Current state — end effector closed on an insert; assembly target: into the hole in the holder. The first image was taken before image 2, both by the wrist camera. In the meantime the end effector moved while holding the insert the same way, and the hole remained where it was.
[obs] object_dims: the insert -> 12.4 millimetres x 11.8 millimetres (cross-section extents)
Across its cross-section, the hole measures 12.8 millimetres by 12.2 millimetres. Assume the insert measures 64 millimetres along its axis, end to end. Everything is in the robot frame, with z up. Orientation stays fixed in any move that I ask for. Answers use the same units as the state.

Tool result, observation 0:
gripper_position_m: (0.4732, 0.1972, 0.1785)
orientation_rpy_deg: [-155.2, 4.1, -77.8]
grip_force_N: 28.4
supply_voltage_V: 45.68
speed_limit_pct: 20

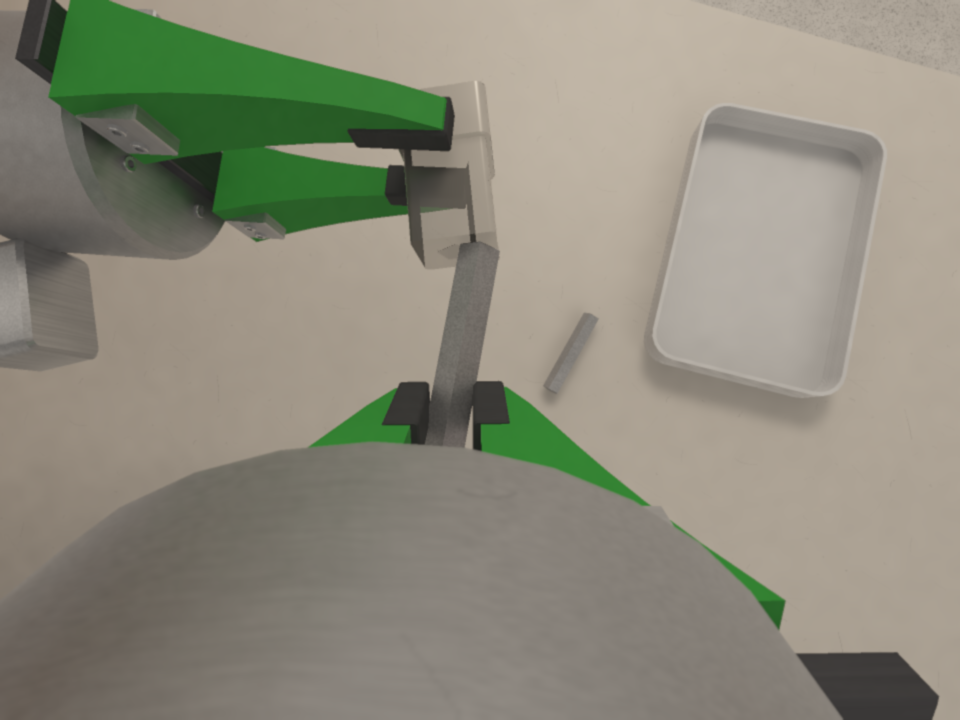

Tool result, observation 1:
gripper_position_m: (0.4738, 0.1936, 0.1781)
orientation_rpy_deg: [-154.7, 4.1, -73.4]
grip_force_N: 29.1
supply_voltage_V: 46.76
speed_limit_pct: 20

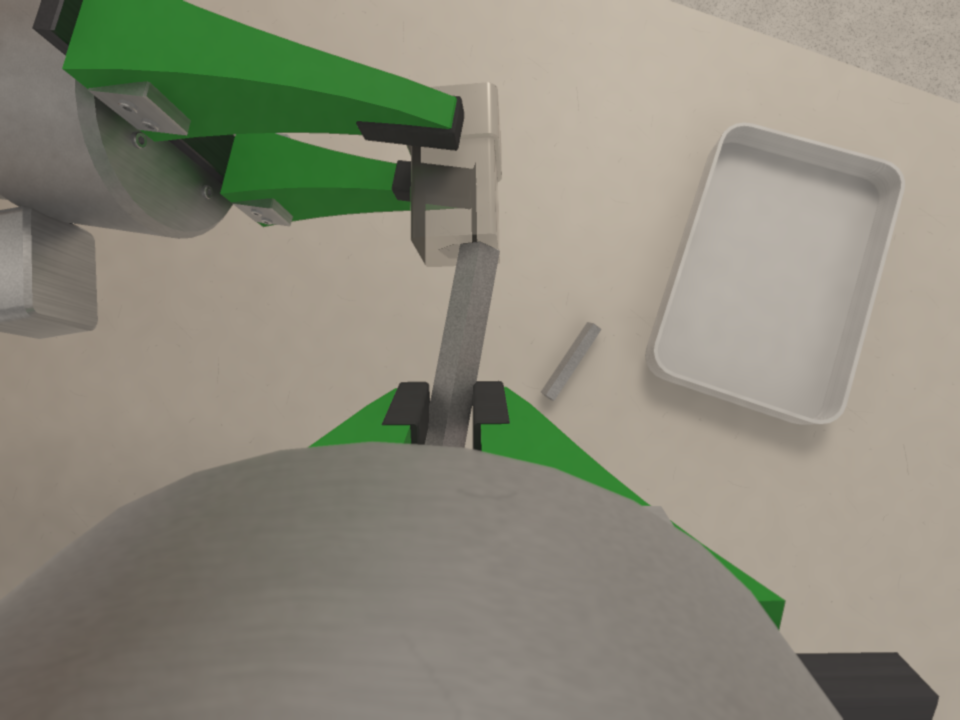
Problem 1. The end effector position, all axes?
(0.4738, 0.1936, 0.1781)
